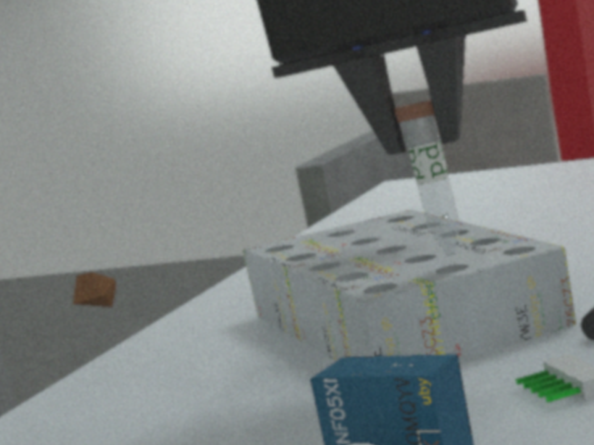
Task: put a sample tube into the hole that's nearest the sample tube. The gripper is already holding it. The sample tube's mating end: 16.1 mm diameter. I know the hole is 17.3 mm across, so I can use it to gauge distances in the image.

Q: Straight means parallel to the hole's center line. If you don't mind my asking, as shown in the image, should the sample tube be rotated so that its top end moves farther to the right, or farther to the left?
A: Its top end should move 4° farther to the right.

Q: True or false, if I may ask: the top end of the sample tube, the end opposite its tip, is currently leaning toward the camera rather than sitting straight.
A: False

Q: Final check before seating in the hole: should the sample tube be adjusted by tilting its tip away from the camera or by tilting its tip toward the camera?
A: It should be adjusted by tilting its tip 4° away from the camera.
